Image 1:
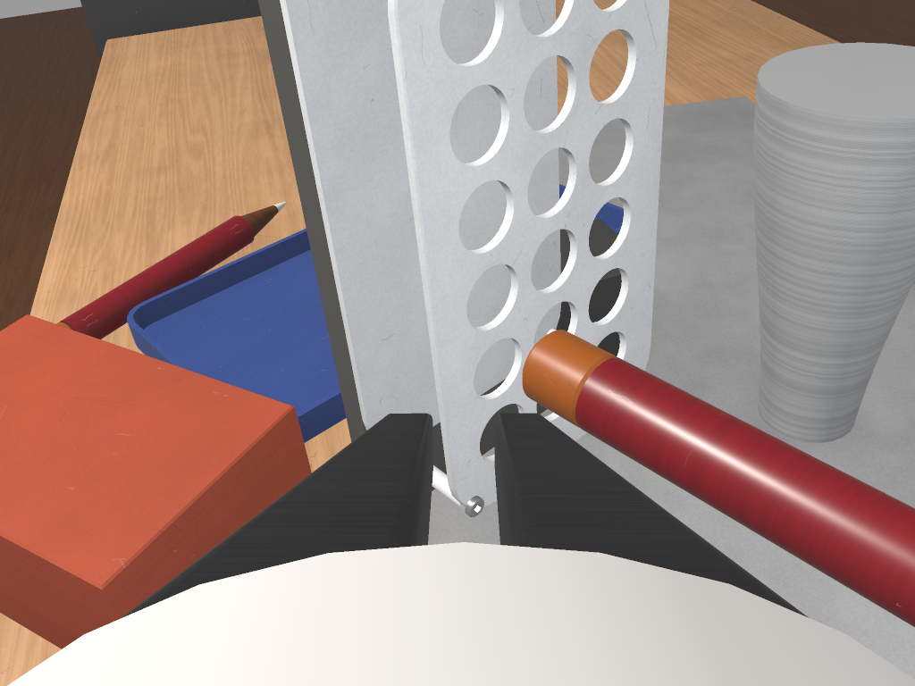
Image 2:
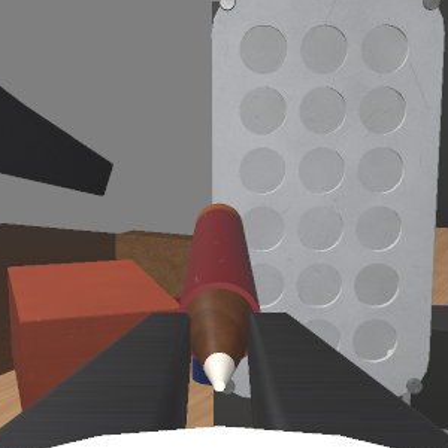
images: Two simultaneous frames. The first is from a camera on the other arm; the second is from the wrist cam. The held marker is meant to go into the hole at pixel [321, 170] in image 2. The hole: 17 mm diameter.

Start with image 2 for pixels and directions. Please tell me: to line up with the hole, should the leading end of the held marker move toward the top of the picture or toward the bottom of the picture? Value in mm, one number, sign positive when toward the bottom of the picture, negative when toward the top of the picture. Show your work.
Leading end at [219, 226], hole at [321, 170]
Gap along the axis ≈ 31.7 mm
Pushed straight in, it lands at [219, 213]
Its miss has a component of 42.5 px toward the bottom of the picture
Scale that way ≈ 2.73 px/mm
Offset = 42.5 / 2.73 = 15.6 mm
Final answer: -15.6
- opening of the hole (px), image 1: [552, 183]
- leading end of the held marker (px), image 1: [545, 363]
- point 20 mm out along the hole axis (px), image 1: [619, 208]
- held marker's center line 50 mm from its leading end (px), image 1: [769, 486]
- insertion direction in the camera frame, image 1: [-0.67, -0.38, 0.63]
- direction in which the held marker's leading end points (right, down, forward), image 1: [-0.67, -0.38, 0.63]
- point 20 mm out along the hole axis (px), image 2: [329, 175]
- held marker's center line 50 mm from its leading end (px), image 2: [219, 255]
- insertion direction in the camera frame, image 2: [0.00, -0.17, 0.98]
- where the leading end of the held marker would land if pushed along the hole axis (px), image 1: [440, 305]
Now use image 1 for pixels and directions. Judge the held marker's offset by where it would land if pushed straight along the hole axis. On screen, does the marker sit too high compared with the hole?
No
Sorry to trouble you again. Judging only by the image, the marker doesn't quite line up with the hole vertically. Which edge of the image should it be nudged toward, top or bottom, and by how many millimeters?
Top, 35.7 mm
